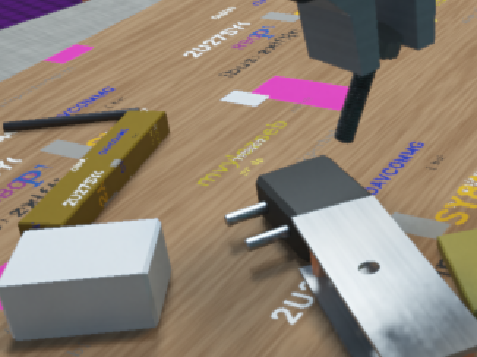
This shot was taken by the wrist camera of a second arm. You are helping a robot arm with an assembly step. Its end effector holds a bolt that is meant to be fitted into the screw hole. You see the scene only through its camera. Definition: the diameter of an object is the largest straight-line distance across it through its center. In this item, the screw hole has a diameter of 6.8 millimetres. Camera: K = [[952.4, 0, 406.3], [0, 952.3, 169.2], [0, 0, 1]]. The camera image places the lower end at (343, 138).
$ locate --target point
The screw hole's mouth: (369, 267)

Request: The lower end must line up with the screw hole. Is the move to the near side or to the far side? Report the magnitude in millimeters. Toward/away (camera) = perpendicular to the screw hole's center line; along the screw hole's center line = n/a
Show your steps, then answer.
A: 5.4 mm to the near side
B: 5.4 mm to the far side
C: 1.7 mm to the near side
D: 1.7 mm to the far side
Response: Lower end at (343, 138), screw hole at (369, 267)
Gap along the axis ≈ 40.4 mm
Pushed straight in, it lands at (356, 258)
Its miss has a component of 10.5 px to the far side
Scale that way ≈ 1.93 px/mm
Offset = 10.5 / 1.93 = 5.4 mm
Answer: A
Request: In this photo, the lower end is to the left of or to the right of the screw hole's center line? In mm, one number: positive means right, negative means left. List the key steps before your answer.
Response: Lower end at (343, 138), screw hole at (369, 267)
Gap along the axis ≈ 40.4 mm
Pushed straight in, it lands at (356, 258)
Its miss has a component of 11.8 px left
Scale that way ≈ 3.39 px/mm
Offset = 11.8 / 3.39 = 3.5 mm
Answer: -3.5
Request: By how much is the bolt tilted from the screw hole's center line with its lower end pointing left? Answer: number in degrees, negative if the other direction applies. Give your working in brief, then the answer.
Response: Lower end at (343, 138)
30 mm back along its center line: (374, 41)
If it were straight, that would be at (332, 36)
The difference has a component of 40.9 px right
At about 3.82 px/mm, that's 40.9 / 3.82 = 10.7 mm
Its top leans asin(10.7 / 30) = 21° that way, so its lower end points left
Answer: 21
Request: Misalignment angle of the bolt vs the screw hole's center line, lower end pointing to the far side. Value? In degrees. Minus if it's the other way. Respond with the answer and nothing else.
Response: 2
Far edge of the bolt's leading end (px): (343, 133)
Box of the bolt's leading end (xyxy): [333, 132, 353, 144]
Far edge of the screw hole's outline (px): (368, 261)
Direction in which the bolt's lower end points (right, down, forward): [-0.30, 0.83, 0.47]
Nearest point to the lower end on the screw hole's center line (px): (357, 146)
